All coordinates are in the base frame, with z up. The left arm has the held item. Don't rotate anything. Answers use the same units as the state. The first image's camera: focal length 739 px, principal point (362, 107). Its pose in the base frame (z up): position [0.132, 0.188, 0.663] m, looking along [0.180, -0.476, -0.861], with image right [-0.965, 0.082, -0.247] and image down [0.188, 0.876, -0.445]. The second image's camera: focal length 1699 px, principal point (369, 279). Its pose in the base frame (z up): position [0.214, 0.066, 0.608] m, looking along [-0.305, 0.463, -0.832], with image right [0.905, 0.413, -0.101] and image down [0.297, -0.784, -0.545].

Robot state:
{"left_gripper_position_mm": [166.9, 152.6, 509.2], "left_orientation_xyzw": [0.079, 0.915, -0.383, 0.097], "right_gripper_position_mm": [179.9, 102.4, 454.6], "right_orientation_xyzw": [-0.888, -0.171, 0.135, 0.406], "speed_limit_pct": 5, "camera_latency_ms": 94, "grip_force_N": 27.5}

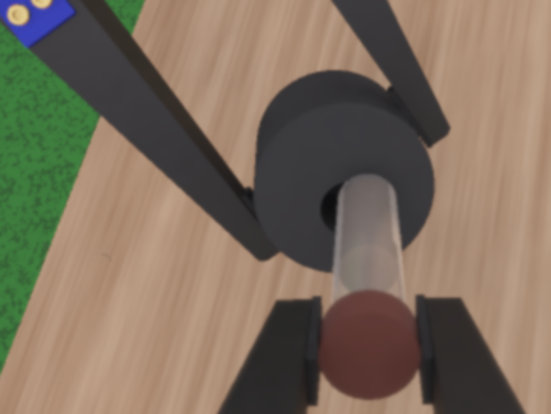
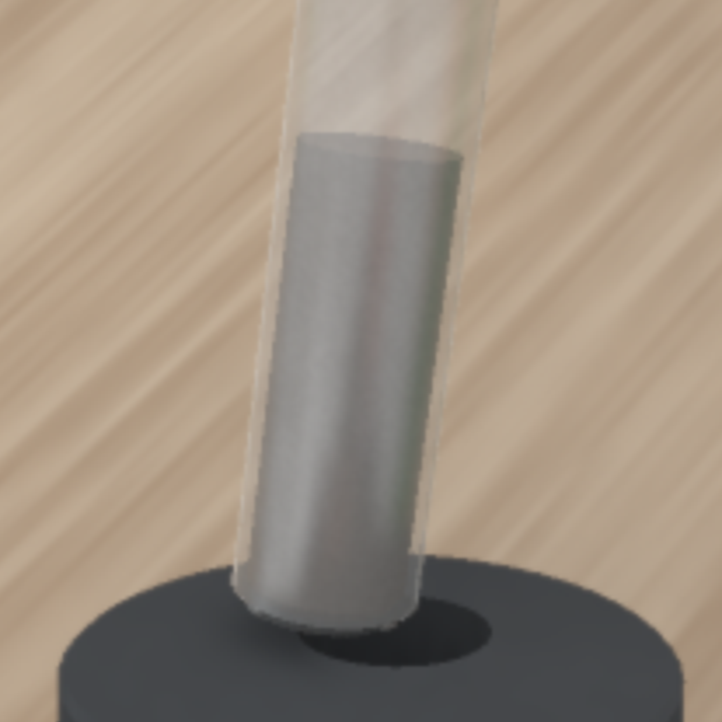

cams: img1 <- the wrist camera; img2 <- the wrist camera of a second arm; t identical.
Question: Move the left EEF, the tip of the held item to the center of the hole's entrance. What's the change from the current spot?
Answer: [6.2, 0.9, -2.9]
